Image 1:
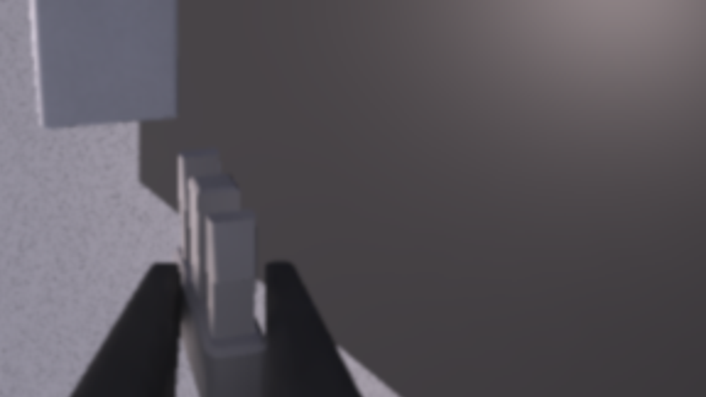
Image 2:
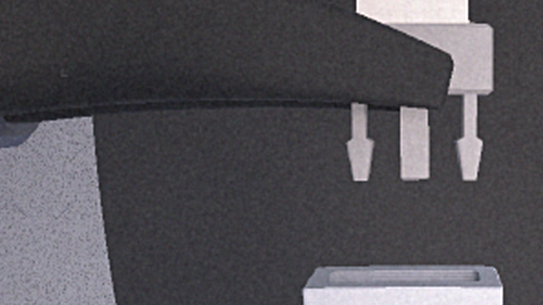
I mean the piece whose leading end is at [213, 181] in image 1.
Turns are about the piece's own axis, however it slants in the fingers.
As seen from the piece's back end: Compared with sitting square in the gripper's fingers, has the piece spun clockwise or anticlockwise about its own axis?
Clockwise

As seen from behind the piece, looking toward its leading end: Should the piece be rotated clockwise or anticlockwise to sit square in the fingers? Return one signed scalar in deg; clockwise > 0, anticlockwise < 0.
-14.6

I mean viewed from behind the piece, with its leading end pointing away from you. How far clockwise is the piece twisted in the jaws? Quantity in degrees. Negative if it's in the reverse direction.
+14.6

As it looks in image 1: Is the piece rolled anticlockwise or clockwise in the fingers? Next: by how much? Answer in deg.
14.6 degrees anticlockwise

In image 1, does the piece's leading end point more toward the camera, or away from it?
Toward
